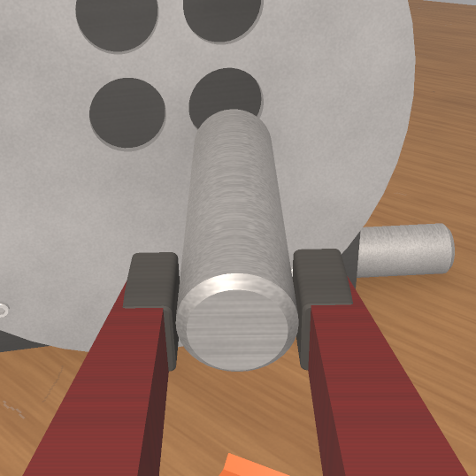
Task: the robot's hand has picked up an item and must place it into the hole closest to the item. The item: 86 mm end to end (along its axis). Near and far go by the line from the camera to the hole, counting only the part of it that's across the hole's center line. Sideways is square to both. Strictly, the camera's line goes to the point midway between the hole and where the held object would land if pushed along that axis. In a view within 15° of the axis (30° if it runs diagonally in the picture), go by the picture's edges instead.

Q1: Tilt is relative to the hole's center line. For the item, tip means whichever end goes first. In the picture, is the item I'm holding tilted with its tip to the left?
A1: No
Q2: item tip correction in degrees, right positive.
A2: -10
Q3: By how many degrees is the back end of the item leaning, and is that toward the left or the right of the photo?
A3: 10°, toward the left.
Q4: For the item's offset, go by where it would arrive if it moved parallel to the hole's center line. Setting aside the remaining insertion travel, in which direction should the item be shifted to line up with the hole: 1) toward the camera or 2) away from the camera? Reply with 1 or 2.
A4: 1
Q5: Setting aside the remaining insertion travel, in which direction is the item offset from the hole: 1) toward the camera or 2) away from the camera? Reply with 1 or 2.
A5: 2
